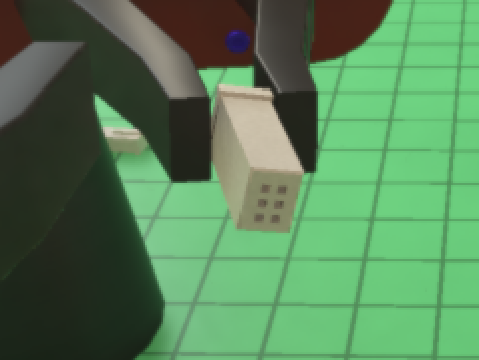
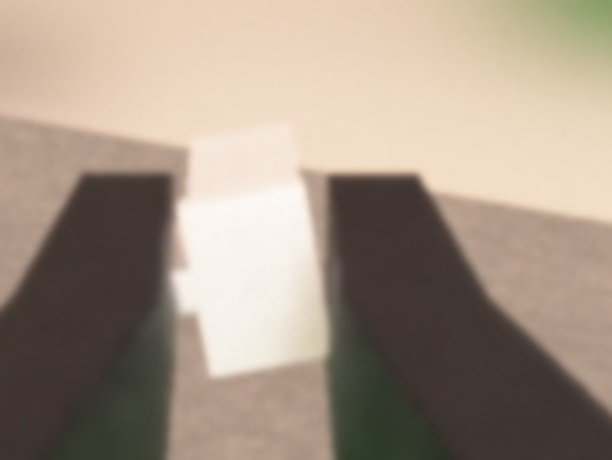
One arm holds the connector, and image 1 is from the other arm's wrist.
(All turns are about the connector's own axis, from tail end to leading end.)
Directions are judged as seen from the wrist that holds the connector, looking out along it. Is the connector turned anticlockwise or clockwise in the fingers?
anticlockwise
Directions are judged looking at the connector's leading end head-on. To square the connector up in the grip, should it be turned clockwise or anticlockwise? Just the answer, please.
anticlockwise
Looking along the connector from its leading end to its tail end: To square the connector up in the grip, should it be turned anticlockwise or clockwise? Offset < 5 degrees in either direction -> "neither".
anticlockwise
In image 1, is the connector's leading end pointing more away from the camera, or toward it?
toward
